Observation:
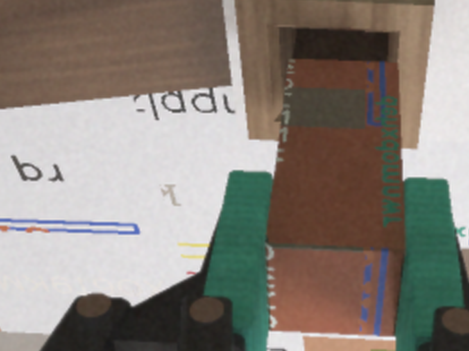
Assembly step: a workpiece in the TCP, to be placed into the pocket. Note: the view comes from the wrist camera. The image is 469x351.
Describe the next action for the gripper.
Swing the workpiece's back end 2 degrees left and 6 degrees farther from the camera, pivoting on its tip. Shift the workpiece 2.4 mm left and 1.4 mm closer to the camera. Then slide it straight in.
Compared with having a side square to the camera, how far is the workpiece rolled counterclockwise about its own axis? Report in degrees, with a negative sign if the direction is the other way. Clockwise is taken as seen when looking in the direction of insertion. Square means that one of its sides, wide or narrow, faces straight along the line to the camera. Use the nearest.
0
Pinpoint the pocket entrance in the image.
[332, 78]
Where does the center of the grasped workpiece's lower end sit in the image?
[341, 104]
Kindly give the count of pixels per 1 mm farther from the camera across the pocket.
3.7
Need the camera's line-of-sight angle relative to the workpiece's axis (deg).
36
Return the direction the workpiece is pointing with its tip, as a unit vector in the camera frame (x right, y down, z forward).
[0.05, -0.69, 0.72]
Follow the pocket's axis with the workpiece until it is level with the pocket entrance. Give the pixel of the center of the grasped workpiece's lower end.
[343, 85]
